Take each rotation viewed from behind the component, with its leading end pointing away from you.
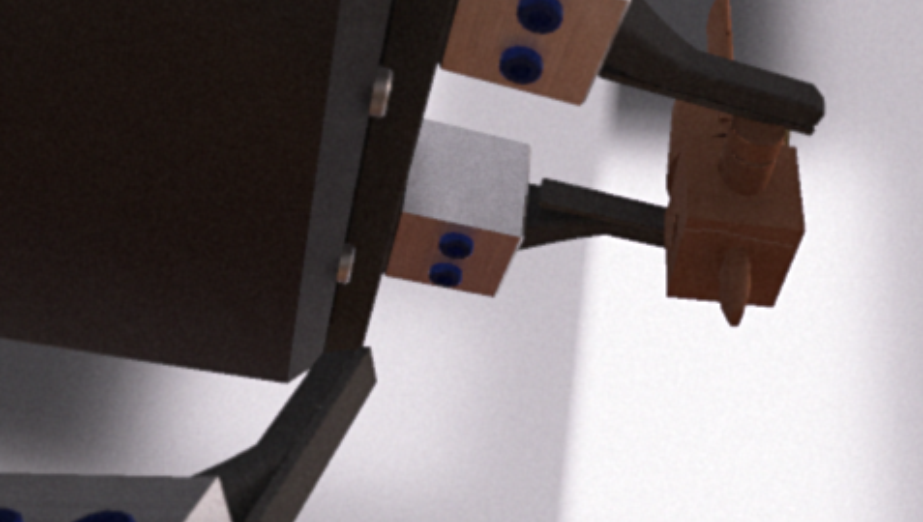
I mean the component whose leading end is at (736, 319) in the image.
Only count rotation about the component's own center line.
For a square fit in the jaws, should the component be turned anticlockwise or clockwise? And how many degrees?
Anticlockwise, 11 deg
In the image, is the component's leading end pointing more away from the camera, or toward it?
Toward
